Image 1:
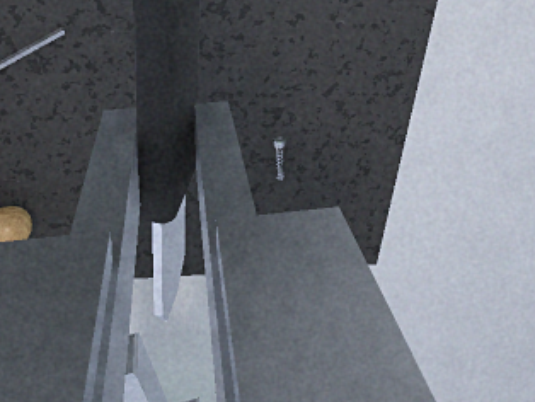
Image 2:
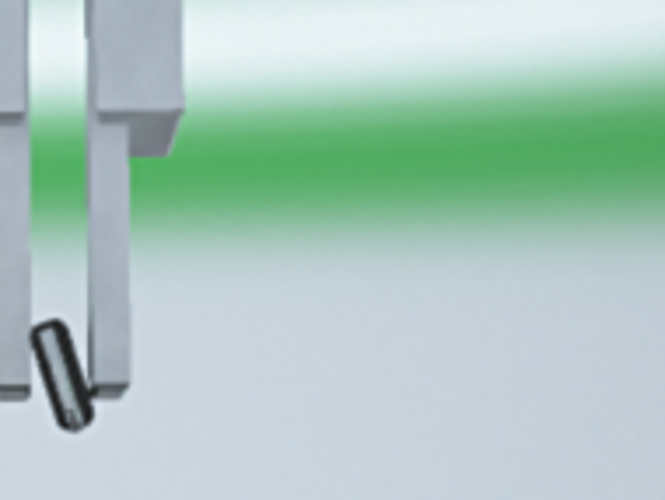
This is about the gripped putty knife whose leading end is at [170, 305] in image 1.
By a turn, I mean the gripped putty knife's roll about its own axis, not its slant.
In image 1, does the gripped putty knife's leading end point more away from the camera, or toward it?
Away

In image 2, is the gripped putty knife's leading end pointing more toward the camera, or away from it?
Toward

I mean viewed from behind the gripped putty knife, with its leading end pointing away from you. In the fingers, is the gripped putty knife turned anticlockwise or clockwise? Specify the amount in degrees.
Clockwise, 18°

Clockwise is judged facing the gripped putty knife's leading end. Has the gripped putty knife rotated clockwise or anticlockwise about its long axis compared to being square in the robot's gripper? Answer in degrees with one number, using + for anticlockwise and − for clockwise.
18
